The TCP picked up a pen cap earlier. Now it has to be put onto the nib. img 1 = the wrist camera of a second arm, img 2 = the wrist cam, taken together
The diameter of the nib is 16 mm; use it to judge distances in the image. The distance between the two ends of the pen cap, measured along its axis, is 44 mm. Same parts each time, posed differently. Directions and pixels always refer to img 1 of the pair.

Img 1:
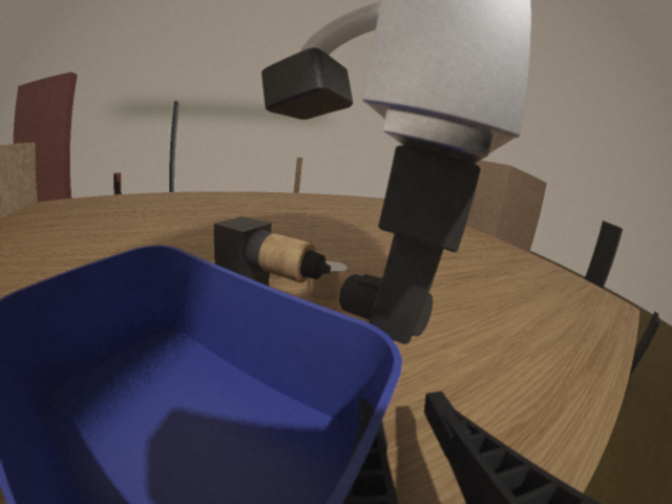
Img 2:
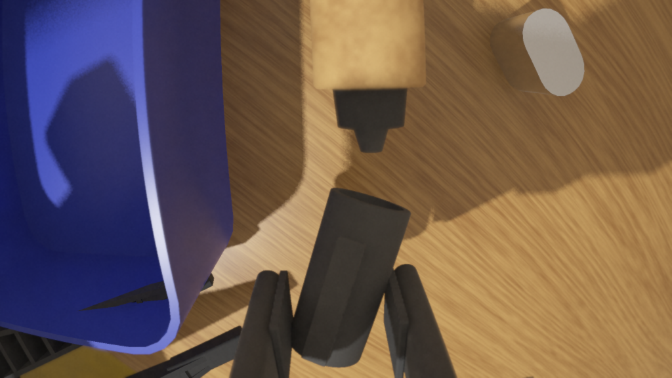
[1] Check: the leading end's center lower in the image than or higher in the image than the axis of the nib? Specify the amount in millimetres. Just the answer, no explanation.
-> 8.5 mm lower
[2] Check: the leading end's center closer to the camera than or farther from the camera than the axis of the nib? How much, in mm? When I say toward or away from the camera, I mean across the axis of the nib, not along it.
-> 5.3 mm farther
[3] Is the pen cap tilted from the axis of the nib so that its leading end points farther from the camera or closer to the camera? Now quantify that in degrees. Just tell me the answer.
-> 21° farther

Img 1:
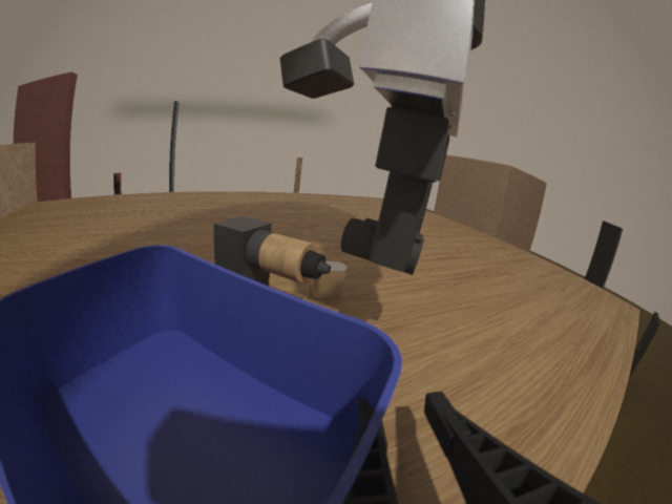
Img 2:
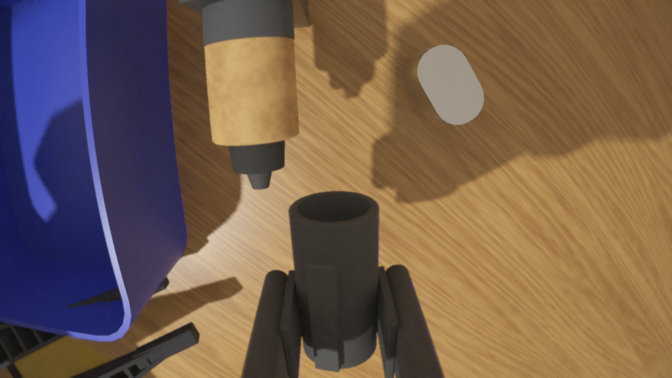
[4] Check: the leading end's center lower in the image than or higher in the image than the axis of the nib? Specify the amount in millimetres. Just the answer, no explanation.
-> 22.3 mm higher
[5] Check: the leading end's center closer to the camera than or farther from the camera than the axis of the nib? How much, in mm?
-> 13.1 mm farther
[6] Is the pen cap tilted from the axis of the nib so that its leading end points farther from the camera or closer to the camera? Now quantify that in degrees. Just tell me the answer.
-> 1° closer
